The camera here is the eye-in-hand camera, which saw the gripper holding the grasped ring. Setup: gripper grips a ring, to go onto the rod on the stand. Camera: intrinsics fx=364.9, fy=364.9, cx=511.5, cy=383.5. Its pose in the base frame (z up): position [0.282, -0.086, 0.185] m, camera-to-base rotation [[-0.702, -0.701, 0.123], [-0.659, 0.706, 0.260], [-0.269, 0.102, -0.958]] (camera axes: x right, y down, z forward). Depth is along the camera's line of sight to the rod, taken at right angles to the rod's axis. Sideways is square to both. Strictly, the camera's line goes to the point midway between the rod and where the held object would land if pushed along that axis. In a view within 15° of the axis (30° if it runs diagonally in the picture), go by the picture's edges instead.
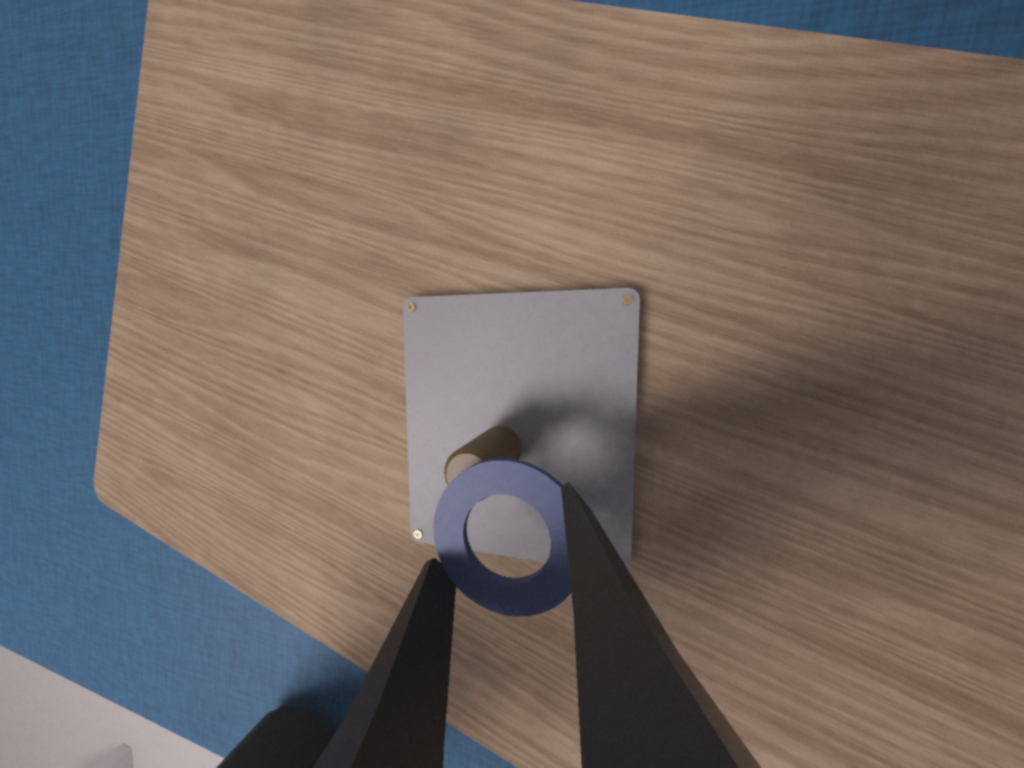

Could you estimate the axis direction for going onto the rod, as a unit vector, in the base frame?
[0.00, 0.00, -1.00]
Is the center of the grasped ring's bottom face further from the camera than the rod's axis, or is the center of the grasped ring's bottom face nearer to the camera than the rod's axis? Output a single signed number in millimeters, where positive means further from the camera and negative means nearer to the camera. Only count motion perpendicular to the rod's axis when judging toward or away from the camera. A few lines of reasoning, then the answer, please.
Leading end at (508, 534), rod at (467, 476)
Gap along the axis ≈ 2.2 mm
Pushed straight on, it lands at (509, 531)
Its miss has a component of 13.8 px further from the camera
Scale that way ≈ 2.25 px/mm
Offset = 13.8 / 2.25 = 6.1 mm
Answer: 6.1
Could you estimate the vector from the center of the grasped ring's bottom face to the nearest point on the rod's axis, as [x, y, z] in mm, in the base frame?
[26.9, -3.0, 0.0]
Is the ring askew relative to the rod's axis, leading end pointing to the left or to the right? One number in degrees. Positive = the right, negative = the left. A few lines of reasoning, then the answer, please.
Leading end at (508, 534)
10 mm back along its center line: (500, 546)
If it were straight, that would be at (500, 547)
The difference has a component of 0.7 px to the left
At about 2.84 px/mm, that's 0.7 / 2.84 = 0.2 mm
Its rear end leans asin(0.2 / 10) = 1° that way, so its leading end points to the right
Answer: 1
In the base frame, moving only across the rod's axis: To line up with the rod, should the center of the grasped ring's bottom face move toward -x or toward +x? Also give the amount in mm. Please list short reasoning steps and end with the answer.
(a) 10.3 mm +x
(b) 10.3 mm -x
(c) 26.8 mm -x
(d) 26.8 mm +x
Move to the right ≈ -26.3 mm, along [-0.99, -0.12, 0.00]
Move further from the camera ≈ -6.1 mm, along [-0.12, 0.99, 0.00]
x: -26.3 × -0.99 + -6.1 × -0.12 = 26.8 mm
Answer: d
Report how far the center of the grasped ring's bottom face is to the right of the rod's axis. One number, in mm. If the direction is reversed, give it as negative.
26.3
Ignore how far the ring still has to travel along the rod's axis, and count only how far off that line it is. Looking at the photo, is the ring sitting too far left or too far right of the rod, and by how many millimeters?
Too far right, 26.3 mm
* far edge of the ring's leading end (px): (465, 585)
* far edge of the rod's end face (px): (455, 493)
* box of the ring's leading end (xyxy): [438, 458, 586, 609]
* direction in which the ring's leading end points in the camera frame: [0.27, -0.06, 0.96]
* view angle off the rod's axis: 30°
